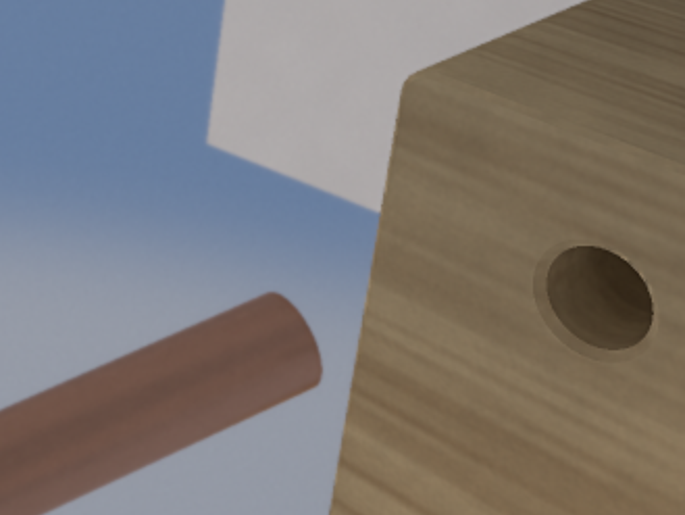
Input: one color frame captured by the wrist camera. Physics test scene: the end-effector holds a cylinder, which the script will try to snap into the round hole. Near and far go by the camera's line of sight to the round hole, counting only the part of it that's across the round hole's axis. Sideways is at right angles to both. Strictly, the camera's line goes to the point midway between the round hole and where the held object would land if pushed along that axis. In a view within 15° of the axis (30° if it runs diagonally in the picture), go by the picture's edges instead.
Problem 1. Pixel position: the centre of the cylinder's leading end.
[289, 339]
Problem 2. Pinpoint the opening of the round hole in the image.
[593, 300]
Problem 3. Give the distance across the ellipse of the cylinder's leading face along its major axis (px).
107 px
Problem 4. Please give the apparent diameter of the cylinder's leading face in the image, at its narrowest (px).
45 px
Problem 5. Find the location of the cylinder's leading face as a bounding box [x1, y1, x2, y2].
[258, 291, 322, 388]
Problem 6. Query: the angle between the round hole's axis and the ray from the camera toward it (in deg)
34°
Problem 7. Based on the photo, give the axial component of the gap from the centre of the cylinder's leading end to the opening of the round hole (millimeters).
31 mm
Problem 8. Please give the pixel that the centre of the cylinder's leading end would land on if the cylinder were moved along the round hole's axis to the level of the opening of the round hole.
[473, 236]
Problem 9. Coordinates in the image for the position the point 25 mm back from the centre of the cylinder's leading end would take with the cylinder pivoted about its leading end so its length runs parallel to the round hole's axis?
[96, 449]
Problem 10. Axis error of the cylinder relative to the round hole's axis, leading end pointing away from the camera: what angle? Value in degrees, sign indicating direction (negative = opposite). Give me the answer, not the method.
-20
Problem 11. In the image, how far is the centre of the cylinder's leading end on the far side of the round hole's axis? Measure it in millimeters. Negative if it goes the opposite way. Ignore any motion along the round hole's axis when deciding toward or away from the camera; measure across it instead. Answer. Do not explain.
7
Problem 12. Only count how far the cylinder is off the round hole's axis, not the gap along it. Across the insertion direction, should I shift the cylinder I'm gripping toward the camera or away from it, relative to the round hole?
I should shift it toward the camera.
